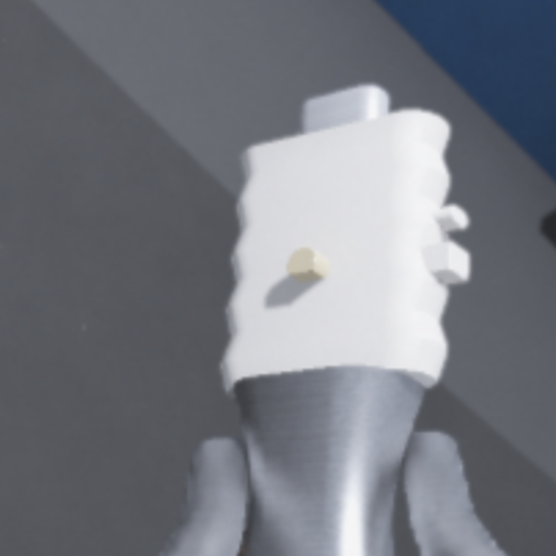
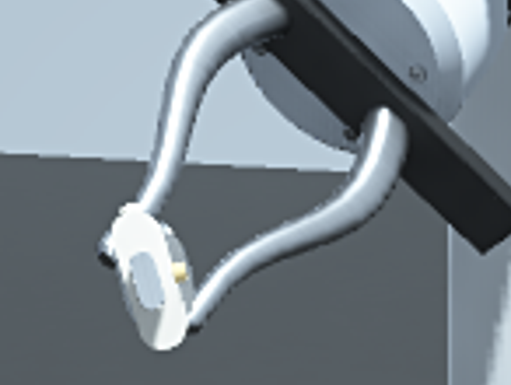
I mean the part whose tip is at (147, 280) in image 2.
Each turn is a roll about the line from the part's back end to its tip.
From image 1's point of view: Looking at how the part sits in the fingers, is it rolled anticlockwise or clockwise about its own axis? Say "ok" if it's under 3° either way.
anticlockwise
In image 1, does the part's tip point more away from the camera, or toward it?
away
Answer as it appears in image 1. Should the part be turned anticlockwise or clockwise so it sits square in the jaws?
clockwise
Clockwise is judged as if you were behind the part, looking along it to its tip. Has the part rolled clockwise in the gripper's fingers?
no
